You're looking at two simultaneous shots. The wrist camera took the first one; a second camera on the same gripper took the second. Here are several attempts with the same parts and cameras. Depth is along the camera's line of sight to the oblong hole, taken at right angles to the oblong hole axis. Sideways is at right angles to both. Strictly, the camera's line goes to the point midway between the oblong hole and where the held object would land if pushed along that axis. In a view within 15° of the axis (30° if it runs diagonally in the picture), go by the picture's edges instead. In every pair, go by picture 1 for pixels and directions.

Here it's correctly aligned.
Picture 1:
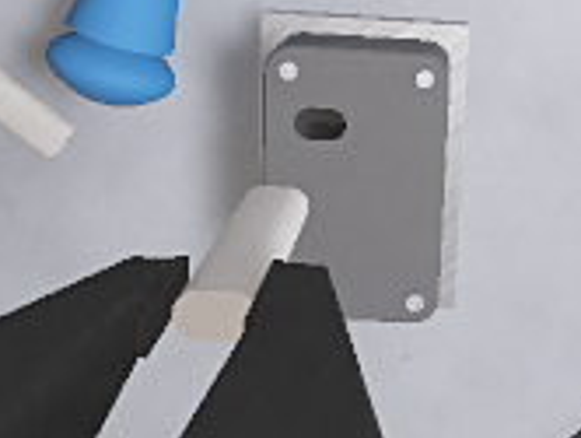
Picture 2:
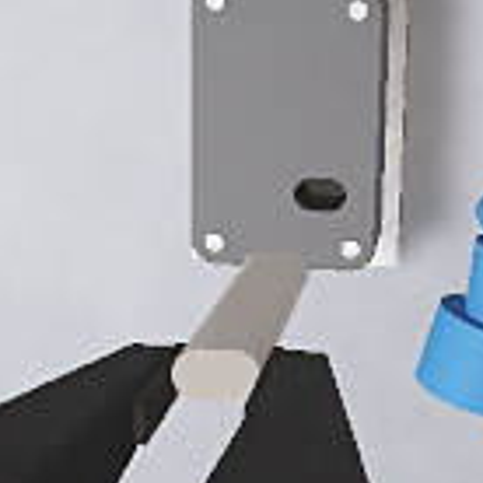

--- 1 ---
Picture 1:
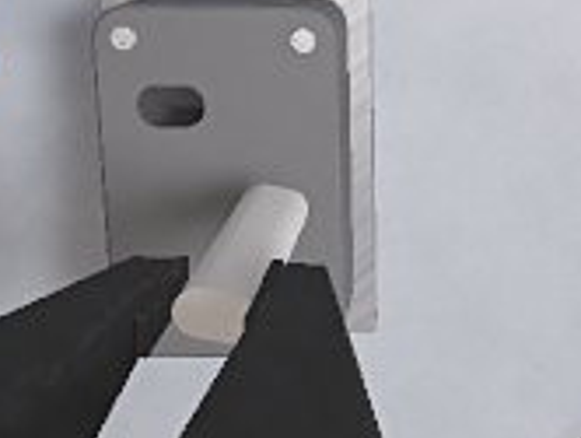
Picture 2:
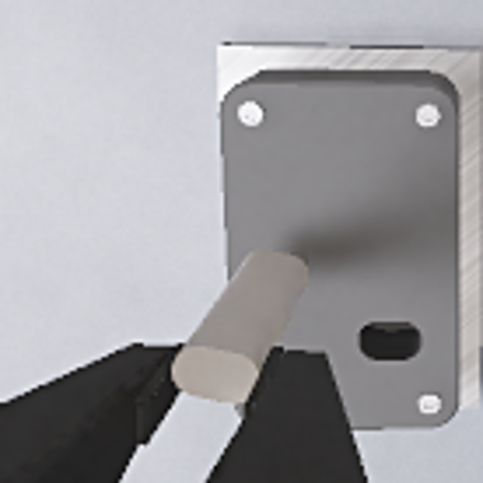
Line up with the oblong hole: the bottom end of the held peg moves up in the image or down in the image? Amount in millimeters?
15.5 mm up

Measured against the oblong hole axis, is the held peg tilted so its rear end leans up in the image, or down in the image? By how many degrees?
0°

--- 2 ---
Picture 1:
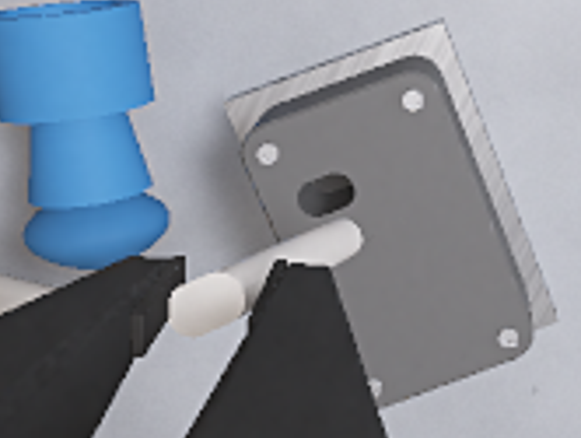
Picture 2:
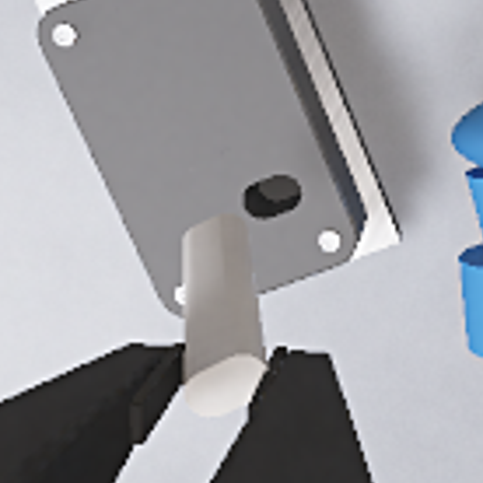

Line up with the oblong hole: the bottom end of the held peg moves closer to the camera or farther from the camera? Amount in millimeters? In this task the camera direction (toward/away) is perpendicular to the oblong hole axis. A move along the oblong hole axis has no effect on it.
1.9 mm farther

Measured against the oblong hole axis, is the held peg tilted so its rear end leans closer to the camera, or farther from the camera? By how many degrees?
4° closer

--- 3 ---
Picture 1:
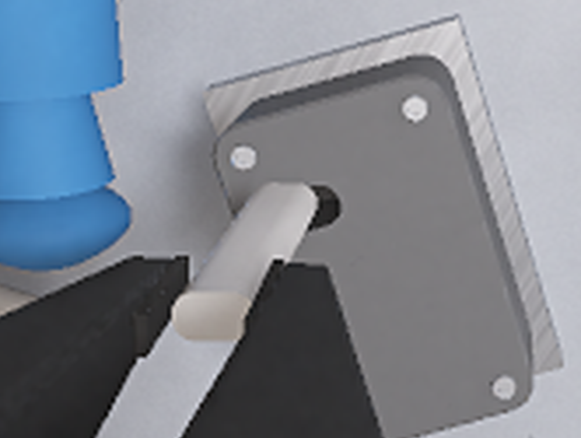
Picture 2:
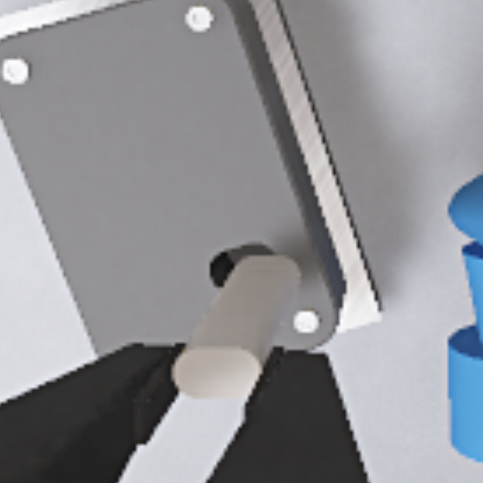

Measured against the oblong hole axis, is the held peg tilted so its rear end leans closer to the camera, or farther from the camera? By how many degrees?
0°

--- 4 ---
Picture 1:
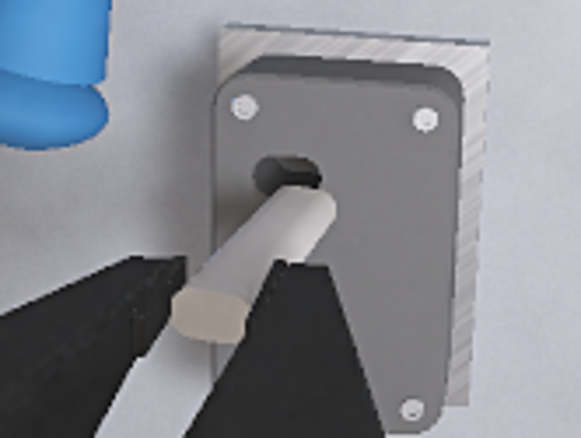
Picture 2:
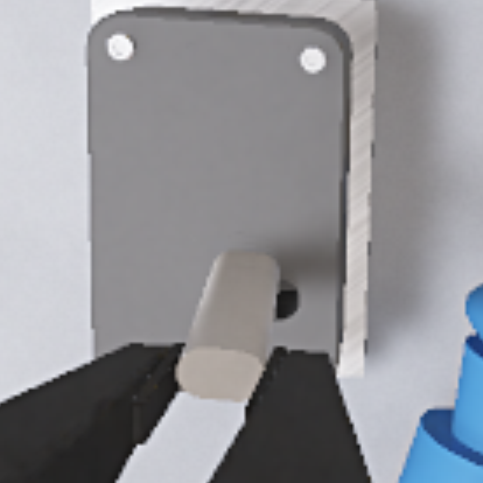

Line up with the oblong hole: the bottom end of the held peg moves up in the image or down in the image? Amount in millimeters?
5.0 mm up

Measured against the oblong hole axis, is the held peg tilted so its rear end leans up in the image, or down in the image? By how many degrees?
0°
